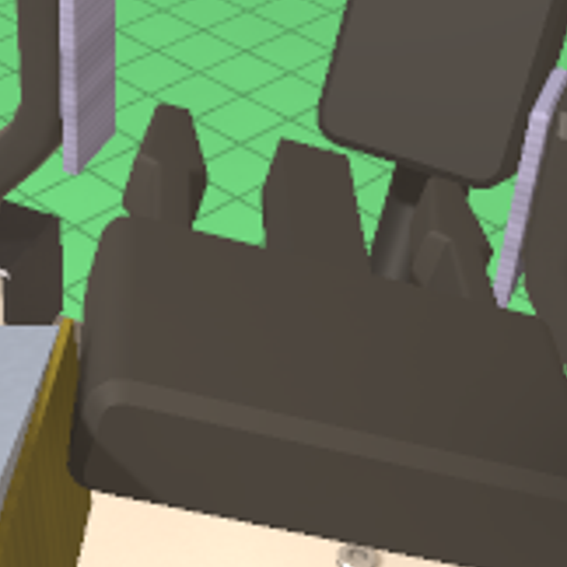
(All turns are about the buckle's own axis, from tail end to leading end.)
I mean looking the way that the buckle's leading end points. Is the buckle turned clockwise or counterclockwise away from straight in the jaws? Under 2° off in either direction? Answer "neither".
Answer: clockwise
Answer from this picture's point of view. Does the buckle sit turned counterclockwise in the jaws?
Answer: no
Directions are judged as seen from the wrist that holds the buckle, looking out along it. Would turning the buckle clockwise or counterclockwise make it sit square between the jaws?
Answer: counterclockwise
